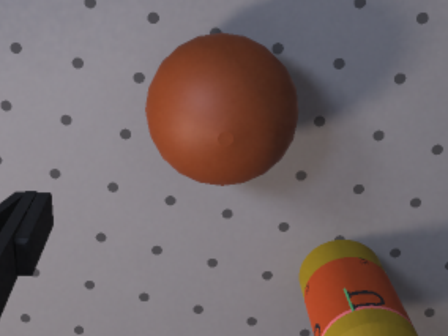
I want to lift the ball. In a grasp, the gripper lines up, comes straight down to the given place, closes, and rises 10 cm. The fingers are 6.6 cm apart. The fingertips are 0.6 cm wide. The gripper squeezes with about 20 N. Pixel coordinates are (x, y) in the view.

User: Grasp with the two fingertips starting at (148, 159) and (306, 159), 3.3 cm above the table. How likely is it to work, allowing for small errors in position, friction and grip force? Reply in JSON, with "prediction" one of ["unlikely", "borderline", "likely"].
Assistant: {"prediction": "borderline"}
